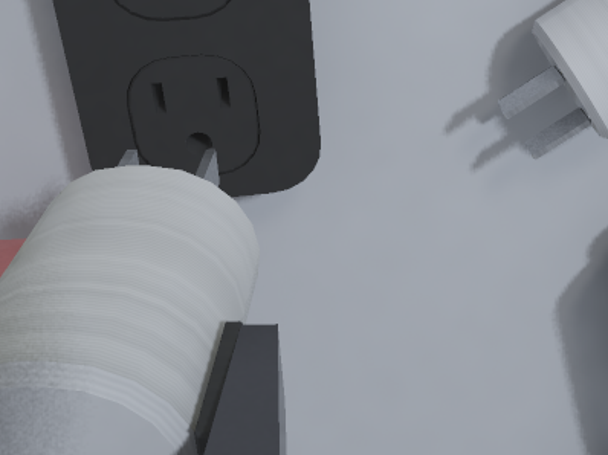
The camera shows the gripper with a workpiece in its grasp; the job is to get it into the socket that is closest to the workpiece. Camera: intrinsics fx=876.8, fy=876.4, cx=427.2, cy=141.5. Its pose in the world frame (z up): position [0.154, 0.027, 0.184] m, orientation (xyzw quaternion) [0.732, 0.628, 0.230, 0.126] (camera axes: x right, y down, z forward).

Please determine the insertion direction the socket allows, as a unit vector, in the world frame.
[0.00, 0.00, -1.00]

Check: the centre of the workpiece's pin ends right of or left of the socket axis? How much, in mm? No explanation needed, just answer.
left, 1.4 mm

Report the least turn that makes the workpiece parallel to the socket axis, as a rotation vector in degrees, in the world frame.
[-9, 1, 0]

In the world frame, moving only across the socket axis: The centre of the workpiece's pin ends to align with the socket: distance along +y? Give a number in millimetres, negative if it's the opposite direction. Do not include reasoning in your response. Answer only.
0.0

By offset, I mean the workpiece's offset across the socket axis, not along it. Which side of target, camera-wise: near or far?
Near.

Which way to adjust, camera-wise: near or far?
Far.

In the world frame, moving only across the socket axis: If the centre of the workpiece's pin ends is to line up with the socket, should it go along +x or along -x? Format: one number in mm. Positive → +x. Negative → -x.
4.2

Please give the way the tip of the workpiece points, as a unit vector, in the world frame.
[0.02, 0.16, -0.99]

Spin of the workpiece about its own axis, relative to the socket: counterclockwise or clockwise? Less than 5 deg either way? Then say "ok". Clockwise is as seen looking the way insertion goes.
ok

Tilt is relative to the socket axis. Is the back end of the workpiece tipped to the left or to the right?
left

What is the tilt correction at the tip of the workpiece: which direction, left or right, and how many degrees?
Left, 9°

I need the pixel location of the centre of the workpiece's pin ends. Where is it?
(178, 191)

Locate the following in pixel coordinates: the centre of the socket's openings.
(195, 118)

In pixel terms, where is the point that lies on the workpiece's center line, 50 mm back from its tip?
(78, 417)

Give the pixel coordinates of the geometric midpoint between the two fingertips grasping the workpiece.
(102, 358)

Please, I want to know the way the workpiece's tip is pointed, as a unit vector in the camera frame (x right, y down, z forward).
[-0.02, -0.48, 0.88]

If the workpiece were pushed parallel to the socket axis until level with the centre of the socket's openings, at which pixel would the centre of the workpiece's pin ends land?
(189, 100)
